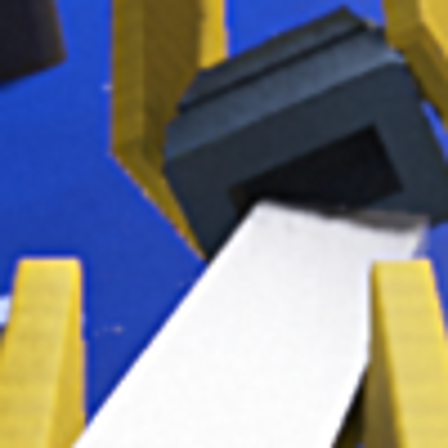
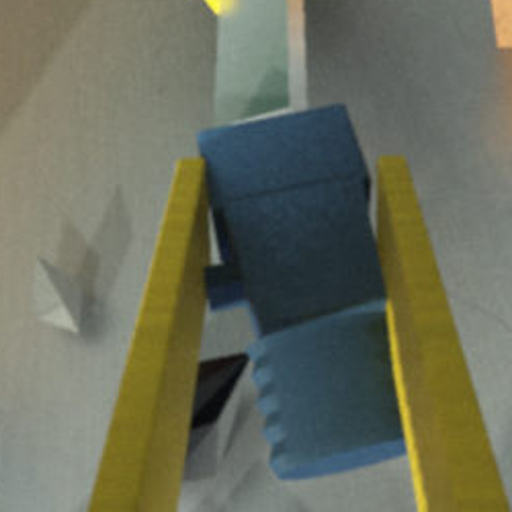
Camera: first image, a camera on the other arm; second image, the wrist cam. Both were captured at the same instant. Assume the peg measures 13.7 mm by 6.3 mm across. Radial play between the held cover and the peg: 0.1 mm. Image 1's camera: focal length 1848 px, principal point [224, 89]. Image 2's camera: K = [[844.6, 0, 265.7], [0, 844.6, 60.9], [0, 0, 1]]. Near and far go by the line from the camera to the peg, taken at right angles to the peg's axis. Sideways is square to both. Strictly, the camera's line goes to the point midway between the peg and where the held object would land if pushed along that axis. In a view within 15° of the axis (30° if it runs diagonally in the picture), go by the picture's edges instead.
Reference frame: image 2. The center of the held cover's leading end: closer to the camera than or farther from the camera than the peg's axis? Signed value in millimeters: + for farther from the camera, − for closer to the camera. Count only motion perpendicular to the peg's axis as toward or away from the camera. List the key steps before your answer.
Image 2: leading end at [273, 145], peg at [260, 127]
Image 1: leading end at [314, 189], peg at [343, 244]
Let g be the gap along the axis, d the offset away from image 2's camera, and s the offset to the right in image 2
s ≈ 1.9 mm
In image 2 it looks 2.9 mm out along the axis: 0.86 g + 0.51 d = 2.9
In image 1 it looks -4.4 mm across the axis (right is positive): 0.8 d - 0.6 s = -4.4
Solving: g = 5.8 mm, d = -4.1 mm
=> -4.1
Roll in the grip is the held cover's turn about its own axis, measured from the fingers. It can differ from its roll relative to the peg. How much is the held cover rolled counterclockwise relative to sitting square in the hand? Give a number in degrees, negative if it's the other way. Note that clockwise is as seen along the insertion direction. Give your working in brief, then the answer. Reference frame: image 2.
Across its leading end, its midline runs from [200, 160] to [344, 131]
Square in the fingers, that would run from [200, 159] to [344, 132]
So it's rolled about 1° counterclockwise
=> 1
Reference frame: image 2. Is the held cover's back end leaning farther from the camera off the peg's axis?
no
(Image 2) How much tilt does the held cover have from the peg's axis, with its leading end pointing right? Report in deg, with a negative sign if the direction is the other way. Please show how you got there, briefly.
Leading end at [273, 145]
30 mm back along its center line: [322, 329]
If it were straight, that would be at [274, 344]
The difference has a component of 47.5 px right
At about 7.64 px/mm, that's 47.5 / 7.64 = 6.2 mm
Its back end leans asin(6.2 / 30) = 12° that way, so its leading end points left
=> -12
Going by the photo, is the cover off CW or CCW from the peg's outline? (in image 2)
It's off 27° CW.
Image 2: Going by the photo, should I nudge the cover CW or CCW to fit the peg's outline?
Nudge it 27° CCW.
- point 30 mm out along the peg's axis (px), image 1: [397, 149]
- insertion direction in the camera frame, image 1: [-0.24, 0.23, -0.94]
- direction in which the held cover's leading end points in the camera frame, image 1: [0.00, 0.25, -0.97]
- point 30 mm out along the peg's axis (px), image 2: [260, 311]
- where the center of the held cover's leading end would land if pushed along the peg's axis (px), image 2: [272, 113]
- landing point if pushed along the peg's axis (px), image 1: [301, 209]
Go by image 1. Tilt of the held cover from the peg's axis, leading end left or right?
right
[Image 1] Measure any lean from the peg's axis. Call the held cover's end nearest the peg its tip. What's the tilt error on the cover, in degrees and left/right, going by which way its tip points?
12° right
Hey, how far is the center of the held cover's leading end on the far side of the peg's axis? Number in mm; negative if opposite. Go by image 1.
-0.7
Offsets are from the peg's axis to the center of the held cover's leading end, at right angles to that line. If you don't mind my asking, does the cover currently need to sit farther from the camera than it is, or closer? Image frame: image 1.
farther
